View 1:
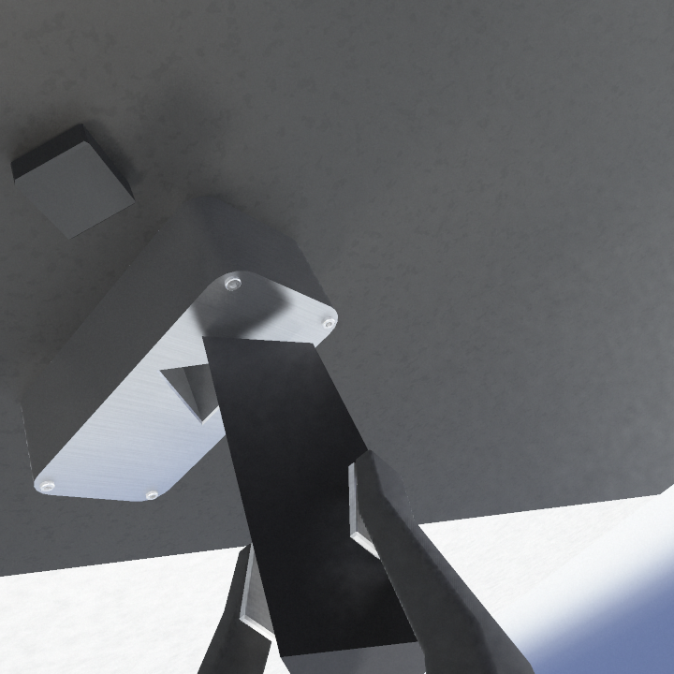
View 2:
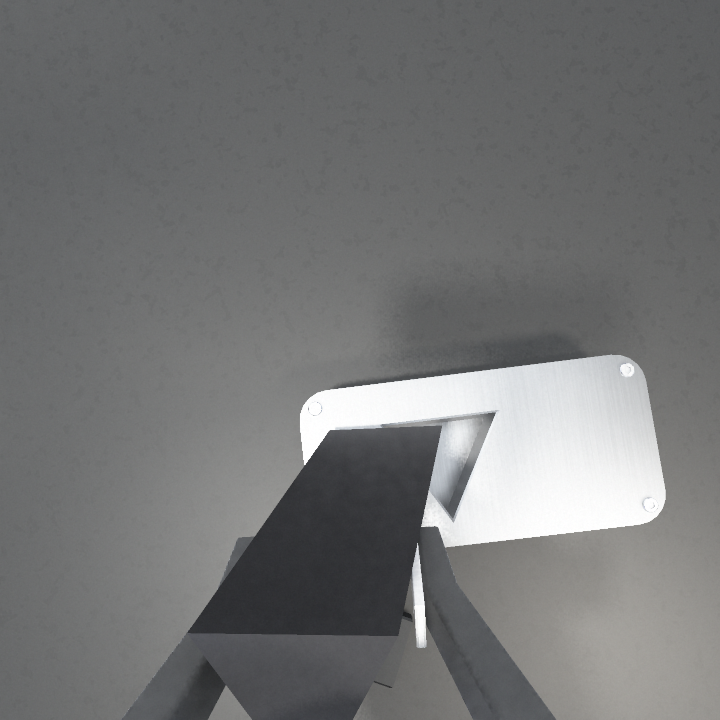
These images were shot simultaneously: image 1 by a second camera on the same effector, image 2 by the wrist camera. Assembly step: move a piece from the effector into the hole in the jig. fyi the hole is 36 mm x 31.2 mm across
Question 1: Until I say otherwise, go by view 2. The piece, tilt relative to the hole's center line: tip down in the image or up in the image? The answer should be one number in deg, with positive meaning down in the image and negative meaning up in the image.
-20

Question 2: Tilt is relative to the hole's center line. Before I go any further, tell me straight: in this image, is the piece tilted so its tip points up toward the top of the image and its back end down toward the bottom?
Yes

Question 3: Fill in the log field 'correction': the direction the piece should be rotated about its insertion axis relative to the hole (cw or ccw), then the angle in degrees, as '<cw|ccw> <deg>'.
ccw 3

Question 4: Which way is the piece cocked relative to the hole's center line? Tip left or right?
Right

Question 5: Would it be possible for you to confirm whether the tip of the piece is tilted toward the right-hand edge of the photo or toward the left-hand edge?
It is tilted toward the right-hand edge.

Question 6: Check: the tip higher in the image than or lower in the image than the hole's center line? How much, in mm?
Lower, 2.2 mm

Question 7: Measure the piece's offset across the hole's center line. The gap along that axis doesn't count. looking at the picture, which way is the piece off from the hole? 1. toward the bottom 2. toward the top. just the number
1

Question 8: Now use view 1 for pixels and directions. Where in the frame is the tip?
(253, 367)

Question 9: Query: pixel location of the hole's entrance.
(211, 384)

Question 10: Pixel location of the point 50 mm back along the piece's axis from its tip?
(290, 472)

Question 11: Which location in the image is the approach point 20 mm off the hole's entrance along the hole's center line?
(230, 434)

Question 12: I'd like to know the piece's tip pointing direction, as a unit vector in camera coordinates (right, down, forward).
[-0.28, -0.48, 0.83]

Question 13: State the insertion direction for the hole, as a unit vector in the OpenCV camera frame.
[-0.40, -0.72, 0.57]

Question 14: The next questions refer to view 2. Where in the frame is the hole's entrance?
(444, 452)

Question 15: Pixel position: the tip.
(387, 459)

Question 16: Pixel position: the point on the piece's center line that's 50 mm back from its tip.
(359, 531)

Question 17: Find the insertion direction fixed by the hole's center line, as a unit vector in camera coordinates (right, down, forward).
[0.05, 0.13, 0.99]

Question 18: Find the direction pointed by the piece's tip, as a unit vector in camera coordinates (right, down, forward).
[0.17, -0.21, 0.96]

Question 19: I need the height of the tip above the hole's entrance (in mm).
7.6 mm

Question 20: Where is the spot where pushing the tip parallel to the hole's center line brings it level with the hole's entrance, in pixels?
(388, 459)

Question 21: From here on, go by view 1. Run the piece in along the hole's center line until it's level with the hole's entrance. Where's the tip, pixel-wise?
(245, 349)

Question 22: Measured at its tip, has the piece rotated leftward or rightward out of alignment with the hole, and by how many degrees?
Rightward, 3°

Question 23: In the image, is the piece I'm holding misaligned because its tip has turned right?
Yes
